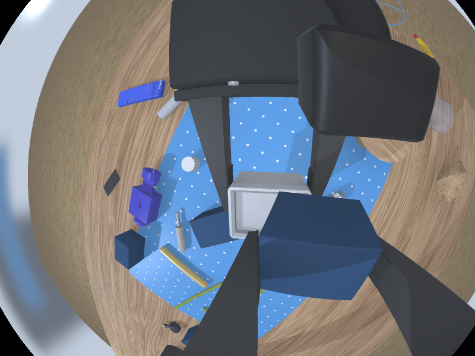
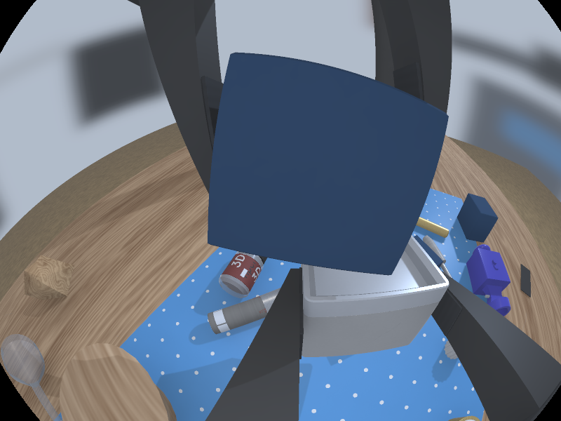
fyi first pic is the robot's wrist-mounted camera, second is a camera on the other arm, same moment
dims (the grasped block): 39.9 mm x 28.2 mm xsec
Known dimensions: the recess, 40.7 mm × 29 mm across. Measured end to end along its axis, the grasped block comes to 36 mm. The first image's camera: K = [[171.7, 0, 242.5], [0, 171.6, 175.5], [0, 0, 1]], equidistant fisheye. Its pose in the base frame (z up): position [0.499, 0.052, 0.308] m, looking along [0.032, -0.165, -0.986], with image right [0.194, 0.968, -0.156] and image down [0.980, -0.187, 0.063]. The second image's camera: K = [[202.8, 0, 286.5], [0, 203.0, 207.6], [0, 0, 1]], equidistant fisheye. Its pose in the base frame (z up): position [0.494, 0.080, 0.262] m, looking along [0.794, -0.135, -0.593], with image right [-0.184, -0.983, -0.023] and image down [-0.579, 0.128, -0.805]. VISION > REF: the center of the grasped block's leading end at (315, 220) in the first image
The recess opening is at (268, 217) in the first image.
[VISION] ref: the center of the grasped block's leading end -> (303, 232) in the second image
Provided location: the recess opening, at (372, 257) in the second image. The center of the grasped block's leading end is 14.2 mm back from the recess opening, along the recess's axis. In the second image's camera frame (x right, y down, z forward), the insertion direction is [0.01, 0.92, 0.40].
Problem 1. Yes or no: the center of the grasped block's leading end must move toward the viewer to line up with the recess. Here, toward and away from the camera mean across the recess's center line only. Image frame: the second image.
No

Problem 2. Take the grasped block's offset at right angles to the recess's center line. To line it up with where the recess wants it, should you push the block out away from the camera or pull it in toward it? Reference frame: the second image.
Push out

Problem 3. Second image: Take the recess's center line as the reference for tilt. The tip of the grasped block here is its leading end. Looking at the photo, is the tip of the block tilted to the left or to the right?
To the left.

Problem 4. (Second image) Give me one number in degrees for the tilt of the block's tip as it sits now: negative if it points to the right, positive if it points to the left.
+11°

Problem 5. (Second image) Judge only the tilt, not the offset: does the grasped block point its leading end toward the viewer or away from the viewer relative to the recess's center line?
Toward

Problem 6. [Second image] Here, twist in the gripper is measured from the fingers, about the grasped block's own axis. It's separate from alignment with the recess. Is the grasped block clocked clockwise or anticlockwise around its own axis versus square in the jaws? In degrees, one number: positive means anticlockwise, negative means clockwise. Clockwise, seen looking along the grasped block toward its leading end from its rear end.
1
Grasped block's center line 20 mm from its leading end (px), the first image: (315, 246)
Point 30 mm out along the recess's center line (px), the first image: (265, 250)
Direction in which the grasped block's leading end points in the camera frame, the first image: [0.36, -0.30, 0.88]
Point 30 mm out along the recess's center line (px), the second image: (389, 169)
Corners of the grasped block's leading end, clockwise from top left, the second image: (242, 200), (357, 223), (387, 275), (211, 244)
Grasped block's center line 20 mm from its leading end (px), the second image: (322, 155)
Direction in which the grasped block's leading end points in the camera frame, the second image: [-0.19, 0.91, 0.37]
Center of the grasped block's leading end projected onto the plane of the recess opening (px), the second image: (301, 273)
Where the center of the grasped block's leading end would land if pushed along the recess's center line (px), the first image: (310, 208)

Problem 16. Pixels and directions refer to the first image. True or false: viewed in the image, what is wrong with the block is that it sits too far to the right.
True

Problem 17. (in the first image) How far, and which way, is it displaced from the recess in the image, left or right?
25 mm right
